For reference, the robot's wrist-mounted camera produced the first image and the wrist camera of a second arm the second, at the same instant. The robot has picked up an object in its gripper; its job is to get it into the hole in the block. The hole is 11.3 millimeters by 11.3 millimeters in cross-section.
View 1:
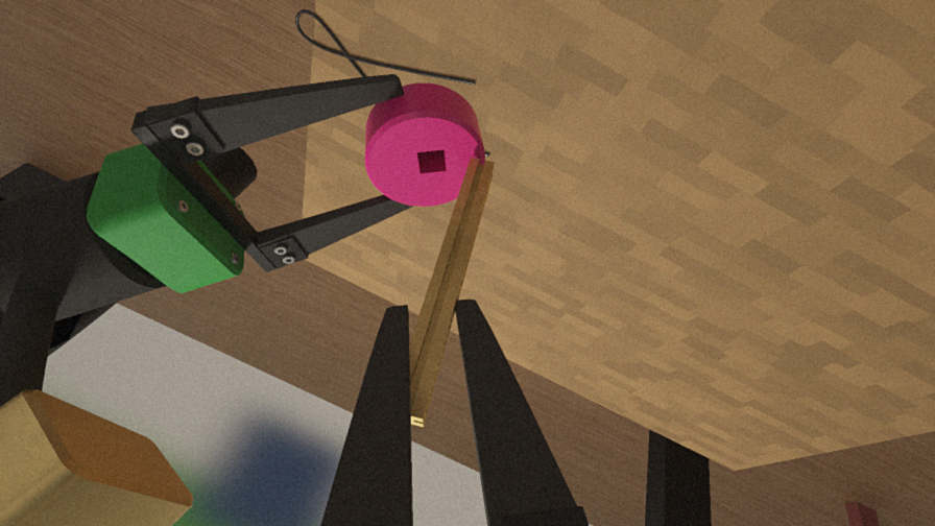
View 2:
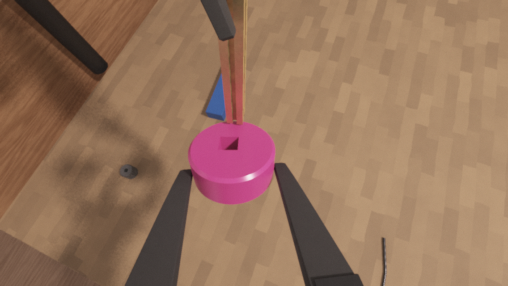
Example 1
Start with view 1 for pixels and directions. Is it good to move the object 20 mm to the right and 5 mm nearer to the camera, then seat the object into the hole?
Not yet. That move goes the wrong way. Swing the object's rear end 20° to the right, pivoting on its tip. Turn it 6° anticlockwise, as seen from its rear end. Move the object 20 mm to the left and 5 mm nearer to the camera. Then guide it straight in.
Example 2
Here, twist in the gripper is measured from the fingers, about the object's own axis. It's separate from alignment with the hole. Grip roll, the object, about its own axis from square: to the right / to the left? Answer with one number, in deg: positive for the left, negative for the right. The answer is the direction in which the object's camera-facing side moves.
-2
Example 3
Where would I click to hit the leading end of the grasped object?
(481, 168)
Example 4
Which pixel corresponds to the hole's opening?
(432, 162)
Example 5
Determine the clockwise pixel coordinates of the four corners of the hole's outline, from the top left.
(416, 152), (444, 149), (446, 171), (420, 173)
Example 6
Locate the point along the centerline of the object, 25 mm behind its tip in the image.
(468, 213)
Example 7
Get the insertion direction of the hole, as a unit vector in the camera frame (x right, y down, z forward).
[-0.12, -0.79, 0.60]
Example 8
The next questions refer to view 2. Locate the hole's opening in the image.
(228, 143)
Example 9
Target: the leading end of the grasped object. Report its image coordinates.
(235, 117)
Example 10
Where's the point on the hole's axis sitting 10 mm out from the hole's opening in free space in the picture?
(227, 130)
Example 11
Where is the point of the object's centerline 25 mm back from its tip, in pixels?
(235, 92)
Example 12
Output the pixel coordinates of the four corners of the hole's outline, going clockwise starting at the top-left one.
(220, 136), (238, 136), (237, 150), (217, 149)
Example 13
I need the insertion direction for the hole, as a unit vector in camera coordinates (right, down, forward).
[0.00, 0.73, 0.69]
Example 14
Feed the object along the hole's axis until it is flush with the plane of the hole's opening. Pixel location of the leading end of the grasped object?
(236, 121)
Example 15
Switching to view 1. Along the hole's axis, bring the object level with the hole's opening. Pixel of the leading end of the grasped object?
(480, 162)
